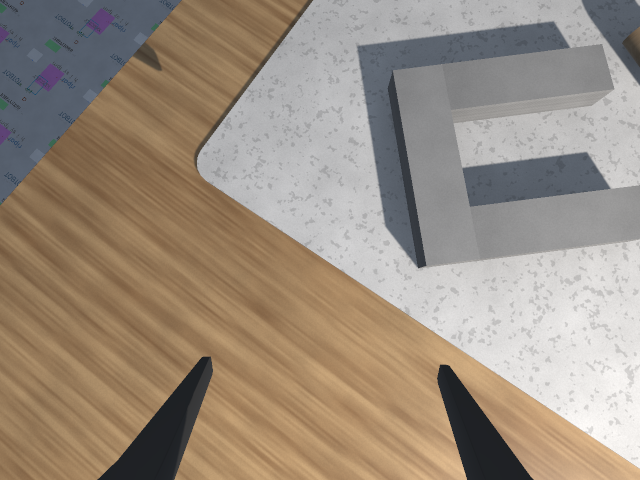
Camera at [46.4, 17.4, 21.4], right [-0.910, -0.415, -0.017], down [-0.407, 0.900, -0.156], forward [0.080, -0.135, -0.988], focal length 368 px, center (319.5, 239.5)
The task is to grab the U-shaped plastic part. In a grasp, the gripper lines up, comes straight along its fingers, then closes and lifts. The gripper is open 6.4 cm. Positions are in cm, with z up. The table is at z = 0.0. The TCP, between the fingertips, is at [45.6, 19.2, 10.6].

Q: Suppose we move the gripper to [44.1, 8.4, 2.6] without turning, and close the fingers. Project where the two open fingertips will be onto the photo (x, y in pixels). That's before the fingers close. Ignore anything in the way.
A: [374, 159] and [495, 161]

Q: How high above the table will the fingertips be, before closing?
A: 2.6 cm

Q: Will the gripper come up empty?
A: Yes.
